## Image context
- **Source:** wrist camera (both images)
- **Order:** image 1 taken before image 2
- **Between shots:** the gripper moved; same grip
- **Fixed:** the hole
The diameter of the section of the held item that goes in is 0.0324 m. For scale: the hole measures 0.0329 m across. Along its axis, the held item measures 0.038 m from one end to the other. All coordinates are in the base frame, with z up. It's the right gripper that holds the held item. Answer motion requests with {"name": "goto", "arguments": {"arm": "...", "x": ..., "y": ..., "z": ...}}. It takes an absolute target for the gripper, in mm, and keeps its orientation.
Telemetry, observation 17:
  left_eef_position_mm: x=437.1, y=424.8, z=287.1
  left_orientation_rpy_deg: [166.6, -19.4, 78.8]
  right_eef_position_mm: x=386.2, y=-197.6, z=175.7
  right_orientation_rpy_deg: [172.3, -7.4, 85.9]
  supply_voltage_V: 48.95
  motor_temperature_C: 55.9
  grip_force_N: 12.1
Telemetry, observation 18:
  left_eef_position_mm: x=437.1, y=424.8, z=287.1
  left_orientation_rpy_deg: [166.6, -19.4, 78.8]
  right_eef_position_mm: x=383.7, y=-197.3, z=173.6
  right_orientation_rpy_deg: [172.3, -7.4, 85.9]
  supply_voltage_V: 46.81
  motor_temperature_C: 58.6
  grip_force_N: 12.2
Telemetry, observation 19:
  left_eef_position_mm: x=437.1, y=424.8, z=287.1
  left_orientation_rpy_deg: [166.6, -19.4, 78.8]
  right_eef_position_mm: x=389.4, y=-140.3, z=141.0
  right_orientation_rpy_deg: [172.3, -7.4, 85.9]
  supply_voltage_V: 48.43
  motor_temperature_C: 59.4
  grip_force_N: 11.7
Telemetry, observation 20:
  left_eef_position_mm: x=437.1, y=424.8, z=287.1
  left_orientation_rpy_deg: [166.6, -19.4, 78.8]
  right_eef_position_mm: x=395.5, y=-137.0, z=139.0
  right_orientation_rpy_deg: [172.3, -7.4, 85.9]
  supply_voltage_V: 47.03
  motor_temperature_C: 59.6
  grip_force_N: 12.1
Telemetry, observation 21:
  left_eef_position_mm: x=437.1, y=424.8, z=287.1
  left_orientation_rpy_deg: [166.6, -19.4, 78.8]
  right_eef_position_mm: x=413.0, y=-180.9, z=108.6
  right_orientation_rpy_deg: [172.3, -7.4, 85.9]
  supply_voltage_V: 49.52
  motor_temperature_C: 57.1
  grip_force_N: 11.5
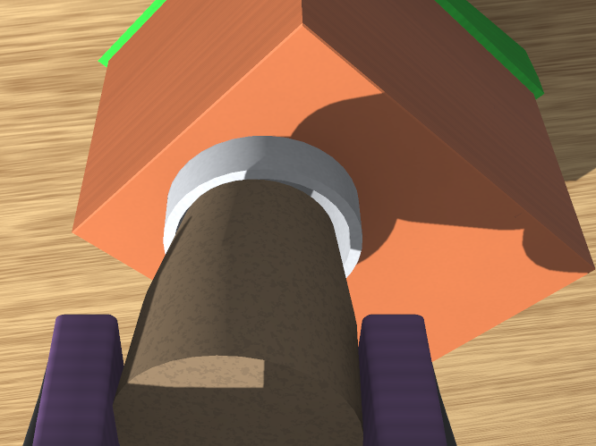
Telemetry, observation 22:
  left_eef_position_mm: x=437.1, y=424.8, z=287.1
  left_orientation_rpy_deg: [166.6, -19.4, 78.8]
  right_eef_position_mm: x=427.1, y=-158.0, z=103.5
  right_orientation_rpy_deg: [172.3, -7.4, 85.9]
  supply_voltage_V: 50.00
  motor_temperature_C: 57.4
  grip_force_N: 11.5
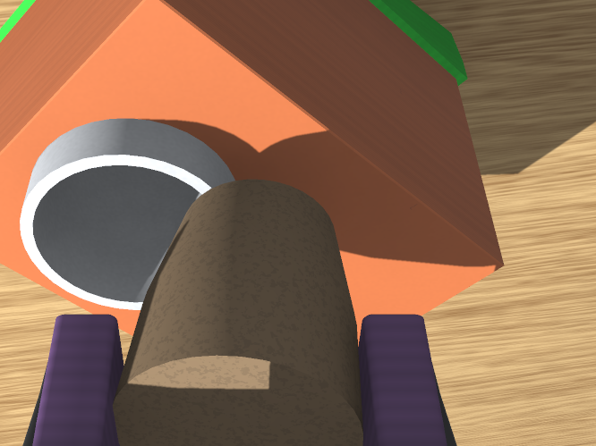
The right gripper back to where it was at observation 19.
{"name": "goto", "arguments": {"arm": "right", "x": 389.4, "y": -140.3, "z": 141.0}}

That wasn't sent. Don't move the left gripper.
{"name": "goto", "arguments": {"arm": "left", "x": 437.1, "y": 424.8, "z": 287.1}}

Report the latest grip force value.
11.5 N
